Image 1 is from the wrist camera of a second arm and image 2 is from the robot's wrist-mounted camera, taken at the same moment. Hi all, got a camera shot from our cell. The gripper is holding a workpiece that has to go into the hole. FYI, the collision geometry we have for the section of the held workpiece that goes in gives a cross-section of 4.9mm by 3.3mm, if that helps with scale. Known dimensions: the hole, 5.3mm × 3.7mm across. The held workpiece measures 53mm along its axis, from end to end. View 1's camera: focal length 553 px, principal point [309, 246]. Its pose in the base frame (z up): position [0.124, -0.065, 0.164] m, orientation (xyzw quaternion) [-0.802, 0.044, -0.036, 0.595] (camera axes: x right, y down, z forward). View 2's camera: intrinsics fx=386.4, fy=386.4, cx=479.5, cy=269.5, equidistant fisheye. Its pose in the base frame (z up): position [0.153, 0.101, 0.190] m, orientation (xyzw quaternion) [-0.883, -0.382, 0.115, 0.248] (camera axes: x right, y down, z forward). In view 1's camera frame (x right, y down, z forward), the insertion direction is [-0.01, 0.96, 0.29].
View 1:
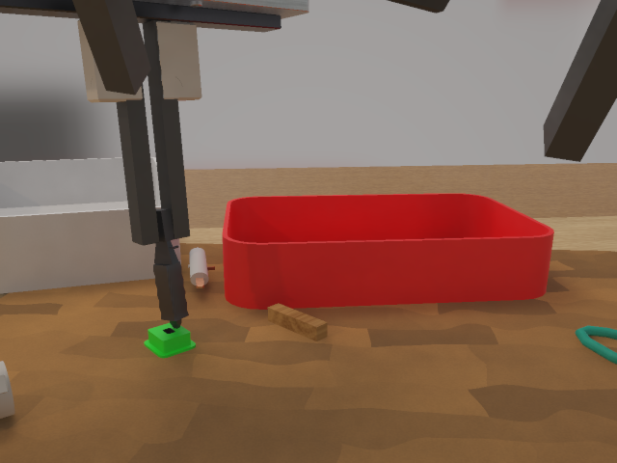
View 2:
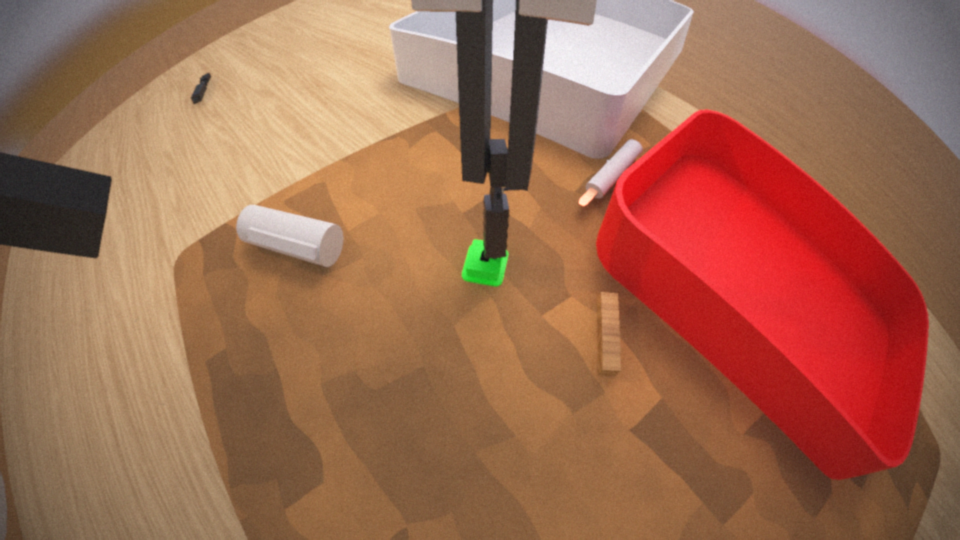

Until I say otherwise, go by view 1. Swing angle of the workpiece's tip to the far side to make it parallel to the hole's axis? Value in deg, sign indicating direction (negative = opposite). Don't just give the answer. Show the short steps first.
If it were straight, the workpiece would be seen about 65° from end-on
It's seen about 72° from end-on
Its upper end leans 72 - 65 = 7° to the far side, so its tip points to the near side
So: 7

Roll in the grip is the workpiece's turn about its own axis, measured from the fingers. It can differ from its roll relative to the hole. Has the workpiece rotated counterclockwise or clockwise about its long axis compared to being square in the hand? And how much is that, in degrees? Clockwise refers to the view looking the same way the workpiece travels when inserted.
counterclockwise, 17°

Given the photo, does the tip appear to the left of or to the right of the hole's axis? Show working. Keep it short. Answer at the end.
Tip at [176, 327], hole at [168, 330]
Gap along the axis ≈ 0.3 mm
Pushed straight in, it lands at [176, 328]
Its miss has a component of 8.0 px right
Scale that way ≈ 2.35 px/mm
Offset = 8.0 / 2.35 = 3.4 mm
So: right

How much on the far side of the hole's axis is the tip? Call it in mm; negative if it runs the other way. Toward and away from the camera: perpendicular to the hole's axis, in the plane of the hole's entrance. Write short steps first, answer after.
View 1: tip at [176, 327], hole at [168, 330]
View 2: tip at [494, 257], hole at [485, 256]
Let g be the gap along the axis, d the offset away from view 1's camera, and s the offset to the right in view 1
s ≈ 3.4 mm
In view 1 it looks 1.0 mm out along the axis: 0.91 g + 0.42 d = 1.0
In view 2 it looks 3.7 mm across the axis (right is positive): 0.62 d + 0.78 s = 3.7
Solving: g = 0.3 mm, d = 1.7 mm
So: 1.7

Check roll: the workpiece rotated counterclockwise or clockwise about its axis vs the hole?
counterclockwise

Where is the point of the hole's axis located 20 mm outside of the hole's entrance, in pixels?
[165, 288]

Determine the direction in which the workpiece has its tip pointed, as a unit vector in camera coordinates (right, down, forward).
[0.10, 0.97, 0.20]

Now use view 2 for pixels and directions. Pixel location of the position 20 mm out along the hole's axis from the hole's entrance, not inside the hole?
[485, 225]

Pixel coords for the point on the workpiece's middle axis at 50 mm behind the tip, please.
[497, 153]

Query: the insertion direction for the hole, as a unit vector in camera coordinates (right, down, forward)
[0.01, 0.52, 0.85]

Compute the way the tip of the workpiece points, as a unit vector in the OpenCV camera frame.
[0.00, 0.64, 0.77]

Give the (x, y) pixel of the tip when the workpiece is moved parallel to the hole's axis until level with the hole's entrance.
[494, 257]
